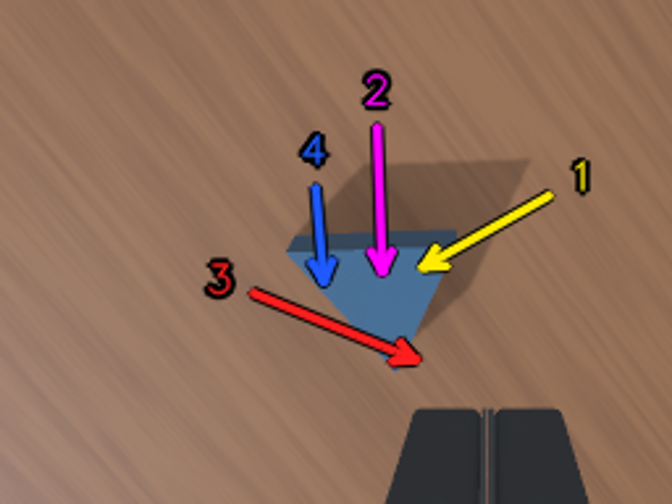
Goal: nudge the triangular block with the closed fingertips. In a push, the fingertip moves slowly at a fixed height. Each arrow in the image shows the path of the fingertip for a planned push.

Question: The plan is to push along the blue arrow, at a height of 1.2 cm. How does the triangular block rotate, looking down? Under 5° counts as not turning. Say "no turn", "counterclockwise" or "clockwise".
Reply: counterclockwise
